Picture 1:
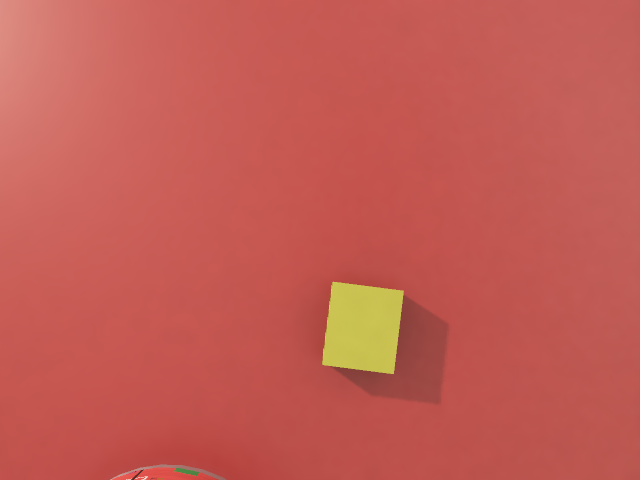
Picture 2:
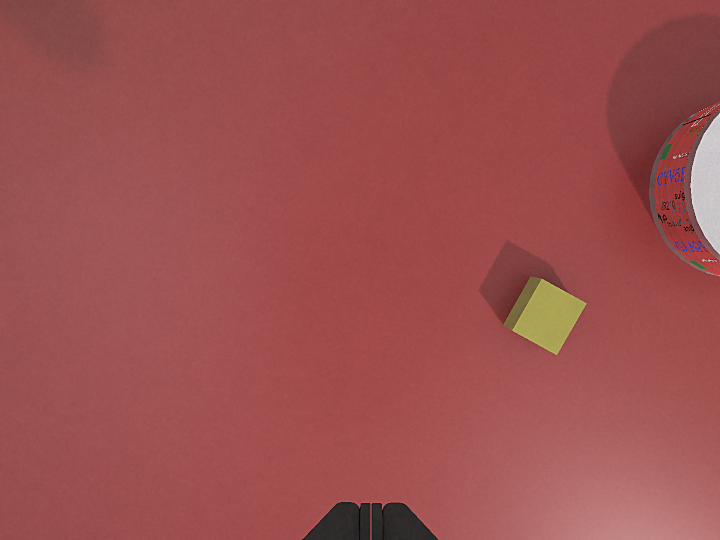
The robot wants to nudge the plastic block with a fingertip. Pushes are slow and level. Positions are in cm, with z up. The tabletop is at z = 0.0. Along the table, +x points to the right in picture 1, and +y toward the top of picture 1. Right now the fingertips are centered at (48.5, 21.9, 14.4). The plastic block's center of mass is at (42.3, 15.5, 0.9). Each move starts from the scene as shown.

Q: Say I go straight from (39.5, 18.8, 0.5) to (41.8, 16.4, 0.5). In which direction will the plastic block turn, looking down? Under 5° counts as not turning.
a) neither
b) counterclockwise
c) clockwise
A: c

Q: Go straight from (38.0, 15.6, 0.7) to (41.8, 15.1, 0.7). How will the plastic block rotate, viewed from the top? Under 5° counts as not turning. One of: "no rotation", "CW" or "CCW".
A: CCW

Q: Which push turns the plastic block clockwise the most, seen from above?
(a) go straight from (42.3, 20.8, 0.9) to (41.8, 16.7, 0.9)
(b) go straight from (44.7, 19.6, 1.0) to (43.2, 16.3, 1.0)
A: (b)

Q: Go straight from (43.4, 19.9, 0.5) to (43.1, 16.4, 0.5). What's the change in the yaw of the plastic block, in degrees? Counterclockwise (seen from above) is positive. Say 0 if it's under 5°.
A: -20

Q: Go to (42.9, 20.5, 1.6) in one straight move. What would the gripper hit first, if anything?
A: Nothing

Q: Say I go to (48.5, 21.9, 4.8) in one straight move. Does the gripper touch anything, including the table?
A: No

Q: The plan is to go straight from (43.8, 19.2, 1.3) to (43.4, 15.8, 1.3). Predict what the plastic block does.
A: It slides, and turns clockwise by about 45° (seen from above).

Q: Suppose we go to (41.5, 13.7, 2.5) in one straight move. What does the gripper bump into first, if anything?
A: Nothing

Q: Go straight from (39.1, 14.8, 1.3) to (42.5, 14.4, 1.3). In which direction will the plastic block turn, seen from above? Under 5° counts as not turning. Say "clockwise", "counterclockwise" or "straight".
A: counterclockwise

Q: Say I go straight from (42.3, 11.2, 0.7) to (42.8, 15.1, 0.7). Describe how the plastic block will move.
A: It slides, and turns counterclockwise by about 30° (seen from above).

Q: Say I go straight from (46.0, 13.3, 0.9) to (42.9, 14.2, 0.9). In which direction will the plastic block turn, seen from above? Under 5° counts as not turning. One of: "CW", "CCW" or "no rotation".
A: CW

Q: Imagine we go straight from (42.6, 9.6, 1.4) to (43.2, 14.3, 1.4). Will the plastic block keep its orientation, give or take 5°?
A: No.
